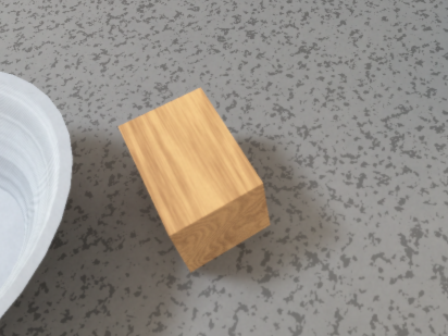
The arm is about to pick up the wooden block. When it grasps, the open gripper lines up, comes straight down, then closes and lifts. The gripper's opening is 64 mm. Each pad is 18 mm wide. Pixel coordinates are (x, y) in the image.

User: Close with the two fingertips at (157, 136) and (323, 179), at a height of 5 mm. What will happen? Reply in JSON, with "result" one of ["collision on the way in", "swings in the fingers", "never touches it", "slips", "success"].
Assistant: {"result": "slips"}
